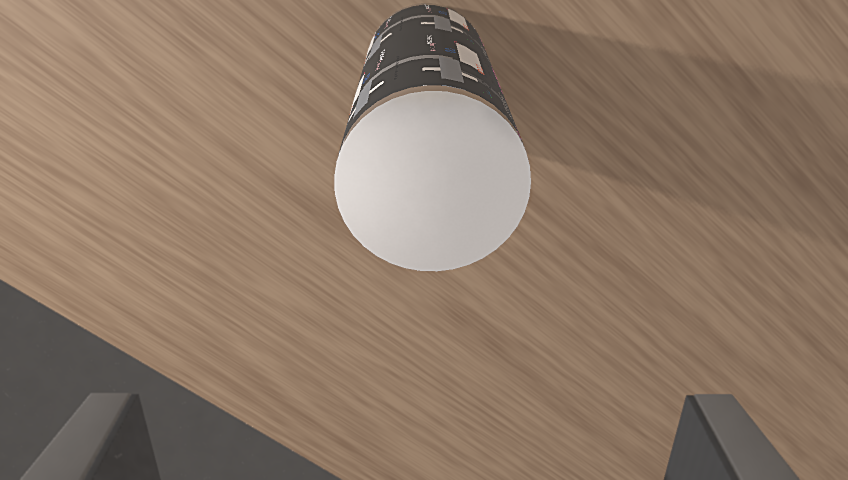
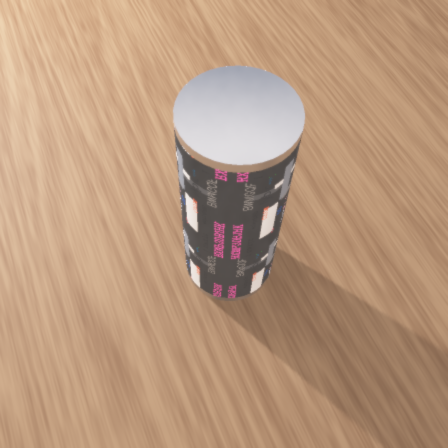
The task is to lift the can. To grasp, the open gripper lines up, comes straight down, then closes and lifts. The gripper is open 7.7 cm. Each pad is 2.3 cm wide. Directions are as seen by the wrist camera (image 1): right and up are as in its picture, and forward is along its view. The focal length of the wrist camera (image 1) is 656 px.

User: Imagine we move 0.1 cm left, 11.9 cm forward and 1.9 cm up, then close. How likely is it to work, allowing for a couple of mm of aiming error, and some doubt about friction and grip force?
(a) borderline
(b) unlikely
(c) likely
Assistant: b

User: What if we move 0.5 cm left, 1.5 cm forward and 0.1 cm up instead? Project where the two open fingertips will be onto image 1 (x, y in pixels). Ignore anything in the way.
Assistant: [164, 419] and [611, 419]
